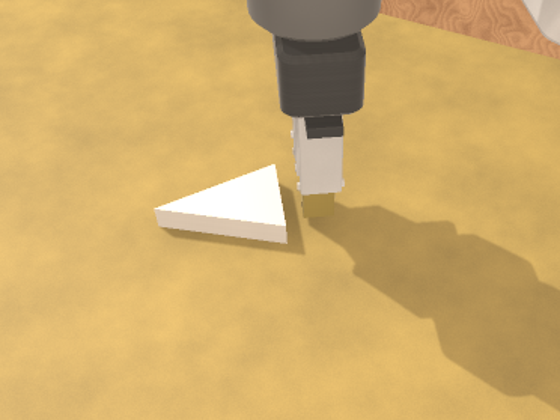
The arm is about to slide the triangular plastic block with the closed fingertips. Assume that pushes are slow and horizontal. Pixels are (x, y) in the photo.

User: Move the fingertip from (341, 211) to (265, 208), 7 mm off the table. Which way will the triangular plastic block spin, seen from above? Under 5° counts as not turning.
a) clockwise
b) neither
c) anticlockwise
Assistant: b
